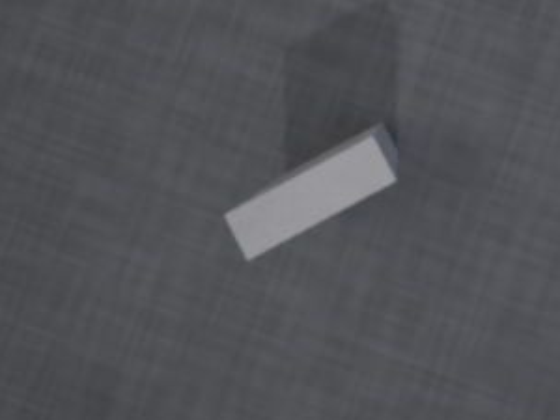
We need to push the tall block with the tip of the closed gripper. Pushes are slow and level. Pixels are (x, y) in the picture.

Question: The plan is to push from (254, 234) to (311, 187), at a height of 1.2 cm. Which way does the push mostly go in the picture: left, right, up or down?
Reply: right

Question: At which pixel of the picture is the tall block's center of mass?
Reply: (329, 176)

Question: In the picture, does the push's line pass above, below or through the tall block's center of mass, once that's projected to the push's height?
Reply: Through it

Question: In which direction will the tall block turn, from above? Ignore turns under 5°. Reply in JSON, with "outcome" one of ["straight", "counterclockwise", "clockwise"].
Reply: {"outcome": "straight"}
